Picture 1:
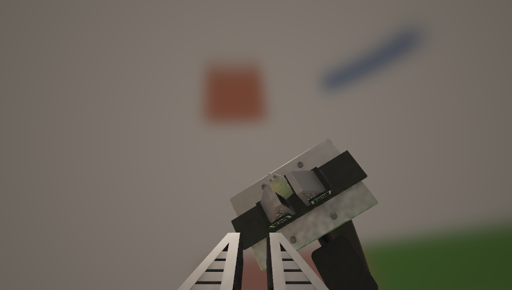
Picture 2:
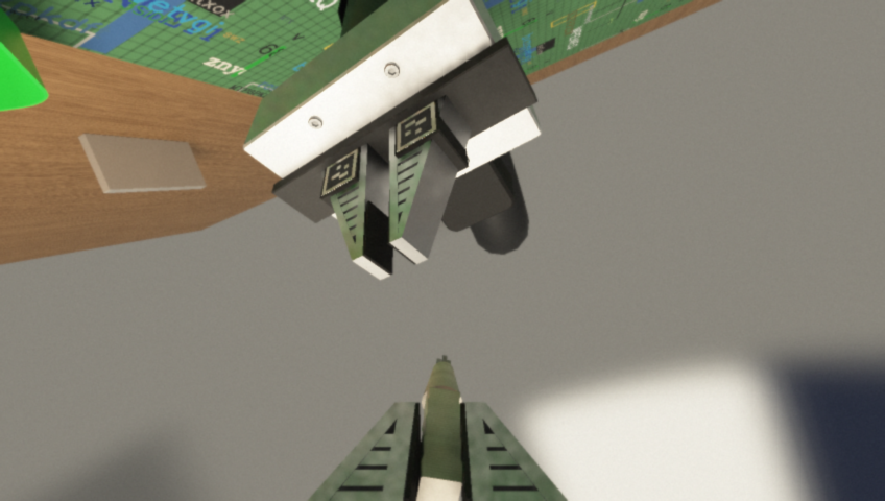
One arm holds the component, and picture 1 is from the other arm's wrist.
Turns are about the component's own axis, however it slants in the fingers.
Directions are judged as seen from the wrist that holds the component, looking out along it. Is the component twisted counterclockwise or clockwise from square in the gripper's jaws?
clockwise
